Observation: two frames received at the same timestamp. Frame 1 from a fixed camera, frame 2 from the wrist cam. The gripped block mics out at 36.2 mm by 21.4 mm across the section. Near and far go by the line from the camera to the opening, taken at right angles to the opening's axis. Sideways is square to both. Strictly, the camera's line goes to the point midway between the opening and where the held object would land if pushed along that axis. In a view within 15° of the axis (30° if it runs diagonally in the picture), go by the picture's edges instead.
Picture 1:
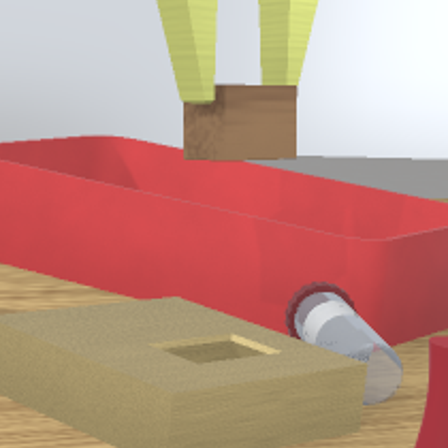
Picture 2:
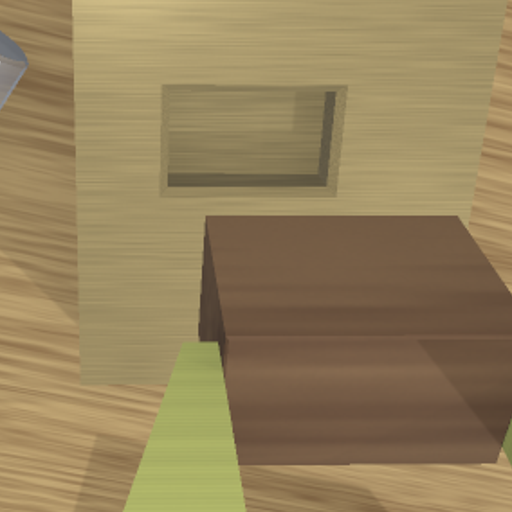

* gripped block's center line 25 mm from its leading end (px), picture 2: (366, 396)
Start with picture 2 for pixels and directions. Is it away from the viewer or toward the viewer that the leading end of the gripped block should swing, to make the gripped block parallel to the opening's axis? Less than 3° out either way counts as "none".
away
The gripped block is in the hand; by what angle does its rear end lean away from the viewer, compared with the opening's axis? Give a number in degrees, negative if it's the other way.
7.7
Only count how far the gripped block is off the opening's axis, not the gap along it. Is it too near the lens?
Yes
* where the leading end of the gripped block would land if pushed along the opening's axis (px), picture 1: (219, 349)
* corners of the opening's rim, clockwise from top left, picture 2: (170, 93), (338, 94), (328, 190), (168, 189)
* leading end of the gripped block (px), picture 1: (240, 159)
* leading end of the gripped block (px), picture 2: (322, 274)
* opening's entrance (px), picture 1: (215, 348)
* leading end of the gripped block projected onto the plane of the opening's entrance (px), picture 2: (251, 135)
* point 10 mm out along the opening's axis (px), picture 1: (218, 321)
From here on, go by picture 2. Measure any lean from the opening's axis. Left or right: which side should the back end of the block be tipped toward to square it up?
Right
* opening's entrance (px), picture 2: (251, 142)
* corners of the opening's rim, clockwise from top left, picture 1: (154, 344), (231, 335), (275, 351), (198, 361)
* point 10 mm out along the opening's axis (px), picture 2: (258, 156)
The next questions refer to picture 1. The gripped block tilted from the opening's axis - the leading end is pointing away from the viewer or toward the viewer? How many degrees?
toward, 6.3°
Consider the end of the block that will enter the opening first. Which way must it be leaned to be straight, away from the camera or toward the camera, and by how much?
Away from the camera, 6.3°
